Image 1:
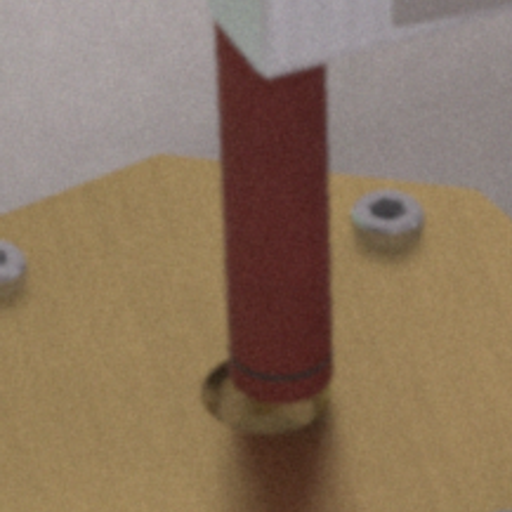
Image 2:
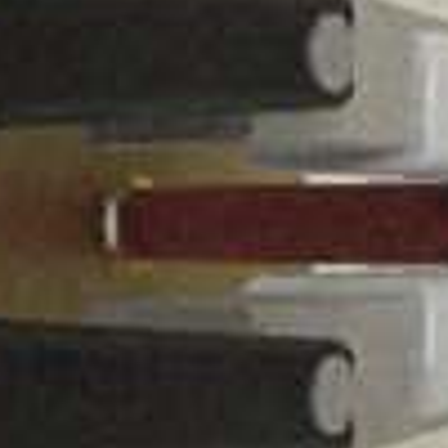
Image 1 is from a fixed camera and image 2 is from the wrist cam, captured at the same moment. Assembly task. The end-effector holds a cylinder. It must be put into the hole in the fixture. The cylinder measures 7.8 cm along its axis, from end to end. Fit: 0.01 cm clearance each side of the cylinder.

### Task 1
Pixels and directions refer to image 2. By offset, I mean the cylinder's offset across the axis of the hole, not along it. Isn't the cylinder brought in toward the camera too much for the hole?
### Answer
Yes
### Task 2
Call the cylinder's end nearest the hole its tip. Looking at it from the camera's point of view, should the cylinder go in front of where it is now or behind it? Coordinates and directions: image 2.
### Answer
behind
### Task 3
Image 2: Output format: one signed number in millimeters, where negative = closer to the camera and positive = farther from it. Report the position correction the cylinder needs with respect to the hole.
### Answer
1.2
